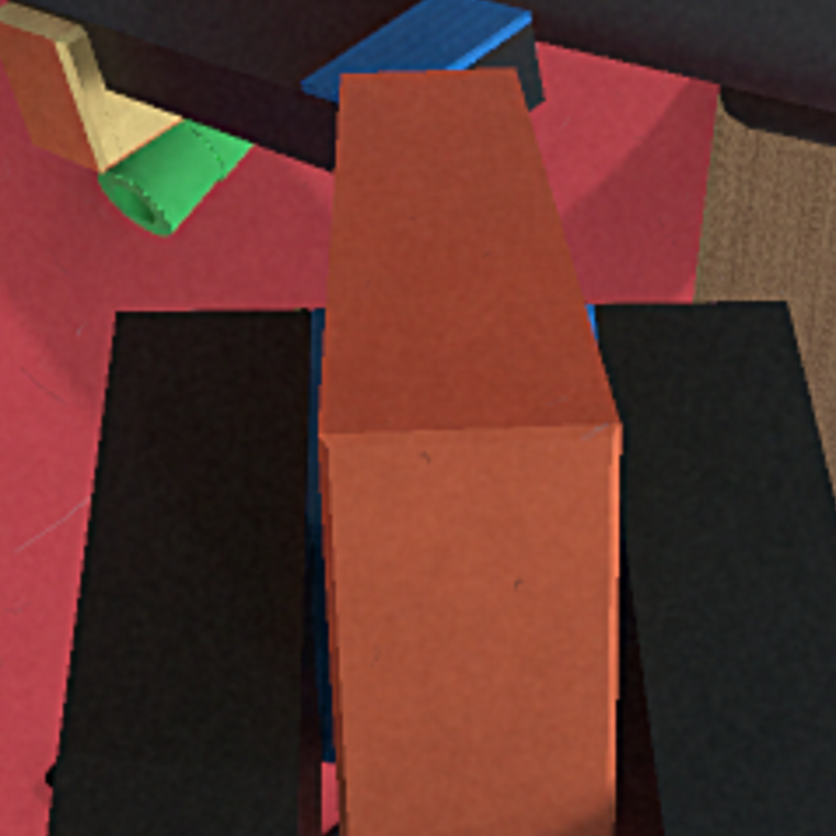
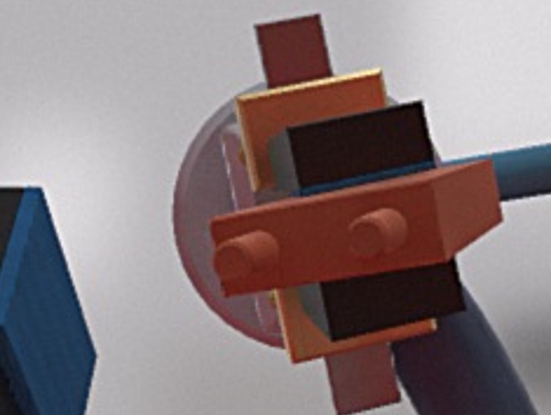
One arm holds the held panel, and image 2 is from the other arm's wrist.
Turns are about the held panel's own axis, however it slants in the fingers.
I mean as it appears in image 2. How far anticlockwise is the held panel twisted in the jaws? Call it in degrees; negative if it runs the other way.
-1

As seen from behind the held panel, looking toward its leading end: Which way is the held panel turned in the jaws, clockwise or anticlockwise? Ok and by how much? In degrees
anticlockwise, 1 degree
